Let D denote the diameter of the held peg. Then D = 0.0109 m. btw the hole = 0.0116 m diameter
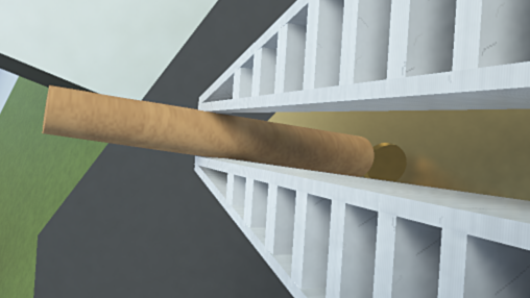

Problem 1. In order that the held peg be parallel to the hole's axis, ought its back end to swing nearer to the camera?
yes
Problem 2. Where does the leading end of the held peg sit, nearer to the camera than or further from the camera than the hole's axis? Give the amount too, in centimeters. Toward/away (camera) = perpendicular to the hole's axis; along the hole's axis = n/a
further, 0.16 cm
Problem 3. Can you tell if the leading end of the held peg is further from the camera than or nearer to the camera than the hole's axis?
further
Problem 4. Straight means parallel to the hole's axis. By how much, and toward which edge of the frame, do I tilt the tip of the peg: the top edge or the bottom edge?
9° toward the bottom edge
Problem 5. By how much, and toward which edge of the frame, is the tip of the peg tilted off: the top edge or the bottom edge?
9° toward the top edge
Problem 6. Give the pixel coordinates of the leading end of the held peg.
[355, 156]
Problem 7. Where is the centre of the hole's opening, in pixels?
[383, 164]
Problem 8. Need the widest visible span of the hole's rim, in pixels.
46 px
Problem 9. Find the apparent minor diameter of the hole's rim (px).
41 px
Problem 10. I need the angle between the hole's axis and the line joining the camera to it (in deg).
37°
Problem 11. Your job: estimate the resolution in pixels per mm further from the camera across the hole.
3.7
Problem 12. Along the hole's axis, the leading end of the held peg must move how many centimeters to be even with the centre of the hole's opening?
0.76 cm
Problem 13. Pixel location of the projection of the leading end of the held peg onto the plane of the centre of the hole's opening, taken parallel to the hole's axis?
[376, 164]
